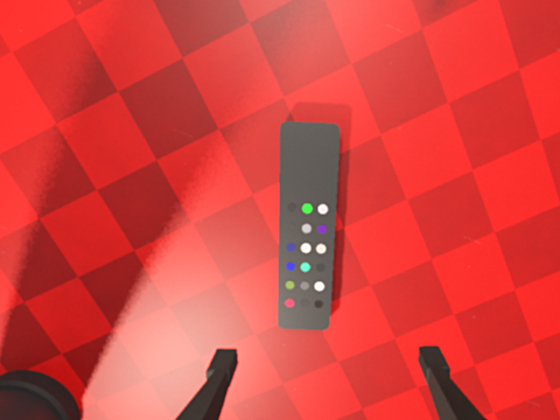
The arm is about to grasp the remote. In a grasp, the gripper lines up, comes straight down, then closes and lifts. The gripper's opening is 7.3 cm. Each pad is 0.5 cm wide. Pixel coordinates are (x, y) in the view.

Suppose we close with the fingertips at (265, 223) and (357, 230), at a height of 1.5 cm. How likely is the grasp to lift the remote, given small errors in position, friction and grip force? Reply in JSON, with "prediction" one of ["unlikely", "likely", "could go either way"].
{"prediction": "could go either way"}
